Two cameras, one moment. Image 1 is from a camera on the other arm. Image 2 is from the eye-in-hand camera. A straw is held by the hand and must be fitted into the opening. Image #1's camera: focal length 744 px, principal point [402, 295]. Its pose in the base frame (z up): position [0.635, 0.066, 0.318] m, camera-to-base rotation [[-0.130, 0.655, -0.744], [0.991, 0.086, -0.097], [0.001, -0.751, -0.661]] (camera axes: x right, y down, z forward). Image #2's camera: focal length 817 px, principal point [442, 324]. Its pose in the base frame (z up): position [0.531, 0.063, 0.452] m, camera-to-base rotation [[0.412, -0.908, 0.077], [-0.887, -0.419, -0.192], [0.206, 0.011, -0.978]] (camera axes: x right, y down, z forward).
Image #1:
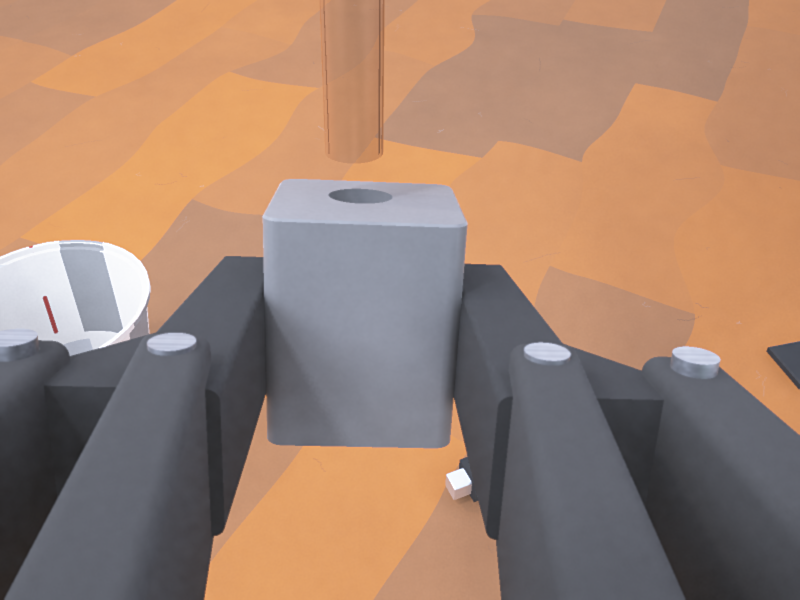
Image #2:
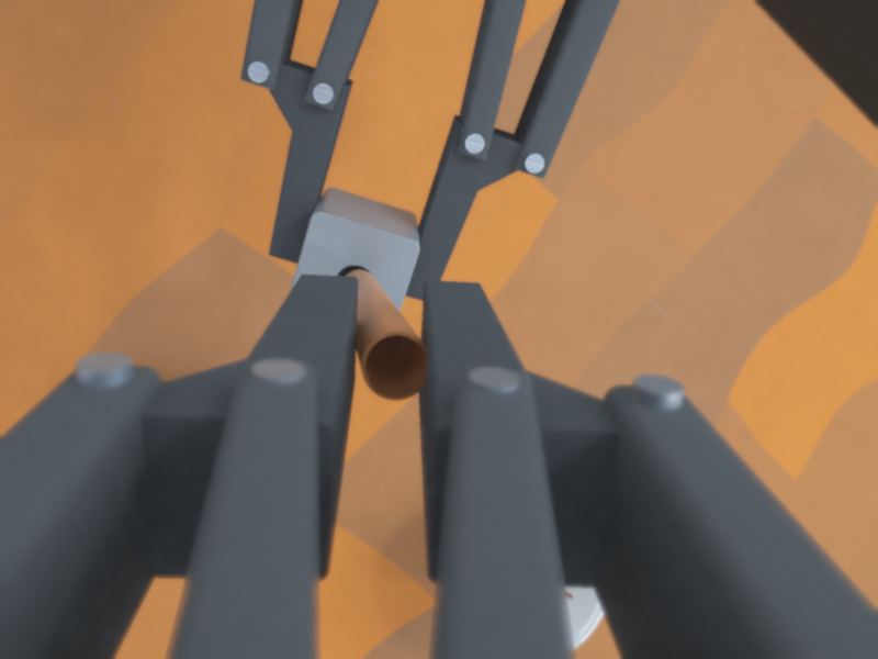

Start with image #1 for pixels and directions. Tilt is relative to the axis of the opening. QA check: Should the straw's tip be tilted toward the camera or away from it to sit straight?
The tip should be tilted 13° toward the camera.
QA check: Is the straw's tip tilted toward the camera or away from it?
The tip is tilted 13° away from the camera.
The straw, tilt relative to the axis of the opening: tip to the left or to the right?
right
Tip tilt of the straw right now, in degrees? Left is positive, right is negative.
-2°
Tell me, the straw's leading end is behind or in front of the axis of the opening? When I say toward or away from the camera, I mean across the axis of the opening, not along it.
in front
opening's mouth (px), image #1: [360, 195]
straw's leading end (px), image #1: [354, 151]
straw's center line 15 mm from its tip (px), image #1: [352, 41]
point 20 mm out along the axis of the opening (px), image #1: [364, 49]
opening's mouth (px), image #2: [354, 283]
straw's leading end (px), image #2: [359, 287]
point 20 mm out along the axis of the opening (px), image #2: [349, 310]
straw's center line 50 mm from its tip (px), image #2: [372, 314]
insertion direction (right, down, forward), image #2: [-0.05, -0.33, 0.94]
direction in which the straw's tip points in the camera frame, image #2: [-0.14, -0.14, 0.98]
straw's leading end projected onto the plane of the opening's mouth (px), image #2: [360, 279]
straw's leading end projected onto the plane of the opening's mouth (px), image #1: [353, 197]
